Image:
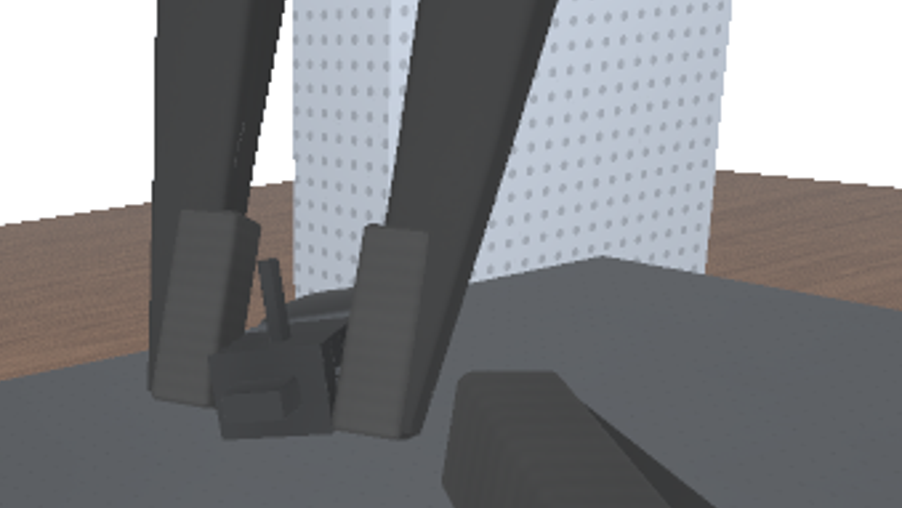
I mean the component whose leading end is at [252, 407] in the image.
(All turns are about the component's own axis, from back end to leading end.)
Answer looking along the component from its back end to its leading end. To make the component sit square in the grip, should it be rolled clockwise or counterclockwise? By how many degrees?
counterclockwise, 13 degrees
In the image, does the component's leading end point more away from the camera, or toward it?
toward
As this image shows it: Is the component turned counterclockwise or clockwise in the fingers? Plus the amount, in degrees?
counterclockwise, 13 degrees
